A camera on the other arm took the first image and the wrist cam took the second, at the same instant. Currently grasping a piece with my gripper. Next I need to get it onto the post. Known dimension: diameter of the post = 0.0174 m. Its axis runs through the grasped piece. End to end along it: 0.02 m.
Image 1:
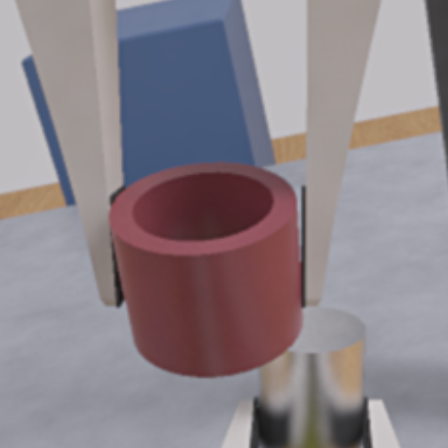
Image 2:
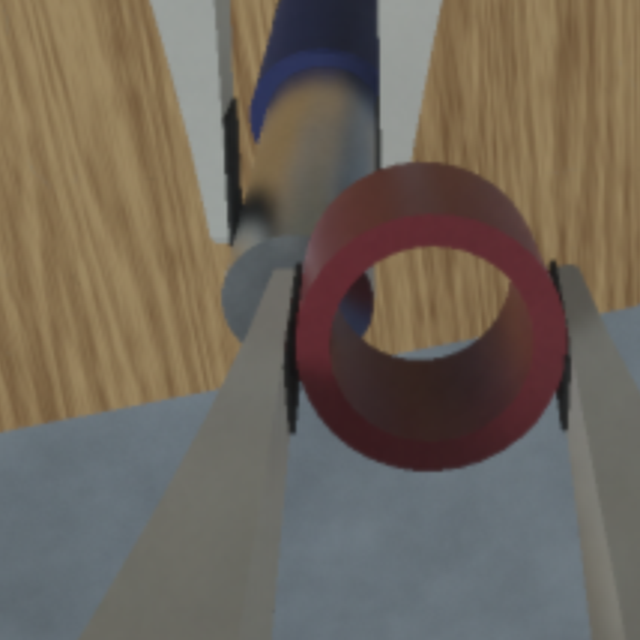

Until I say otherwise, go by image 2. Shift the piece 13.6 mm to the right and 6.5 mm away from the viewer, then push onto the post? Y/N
No. That move goes the wrong way. Swing the piece's rear end 12.2 degrees away from the viewer, pivoting on its leading end. Move the piece 13.6 mm to the left and 6.5 mm away from the viewer. Then guide it straight on.
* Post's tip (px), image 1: x=311, y=328
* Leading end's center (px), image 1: x=218, y=323
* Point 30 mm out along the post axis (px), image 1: x=312, y=140
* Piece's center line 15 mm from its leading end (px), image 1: x=207, y=238
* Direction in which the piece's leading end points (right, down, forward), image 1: [0.04, 0.82, 0.58]
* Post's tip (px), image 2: x=297, y=302
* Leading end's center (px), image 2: x=421, y=275
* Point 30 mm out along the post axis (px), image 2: x=272, y=474
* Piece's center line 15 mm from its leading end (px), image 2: x=428, y=324
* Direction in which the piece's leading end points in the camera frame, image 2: [-0.05, -0.20, 0.98]
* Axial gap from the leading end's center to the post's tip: 3.2 mm
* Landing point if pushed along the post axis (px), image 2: x=421, y=260
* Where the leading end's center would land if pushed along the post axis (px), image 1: x=219, y=342

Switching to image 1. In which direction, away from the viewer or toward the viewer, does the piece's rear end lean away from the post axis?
Toward
